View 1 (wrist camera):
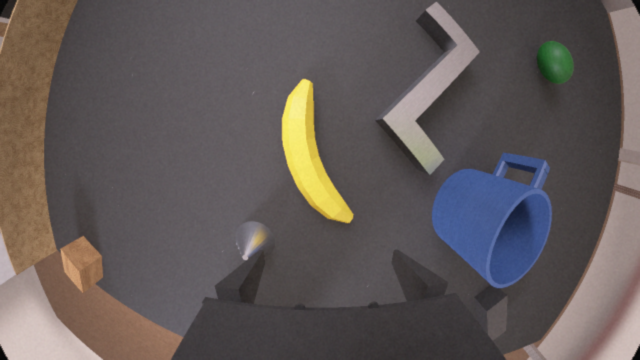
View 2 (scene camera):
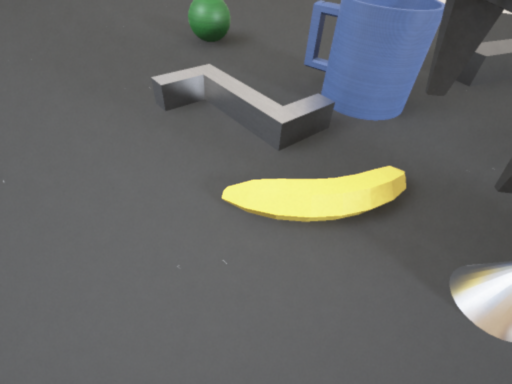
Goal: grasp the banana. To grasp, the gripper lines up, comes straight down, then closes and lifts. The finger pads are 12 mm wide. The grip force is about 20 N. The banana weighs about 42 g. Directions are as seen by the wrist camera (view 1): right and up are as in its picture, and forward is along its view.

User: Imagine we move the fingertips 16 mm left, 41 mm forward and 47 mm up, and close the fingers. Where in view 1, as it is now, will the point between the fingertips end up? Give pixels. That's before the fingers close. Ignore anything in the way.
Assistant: (309, 190)

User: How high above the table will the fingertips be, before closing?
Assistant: 4 mm

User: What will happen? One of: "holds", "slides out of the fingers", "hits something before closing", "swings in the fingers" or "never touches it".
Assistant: holds

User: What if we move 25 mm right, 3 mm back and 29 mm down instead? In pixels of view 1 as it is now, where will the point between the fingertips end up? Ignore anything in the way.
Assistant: (362, 294)
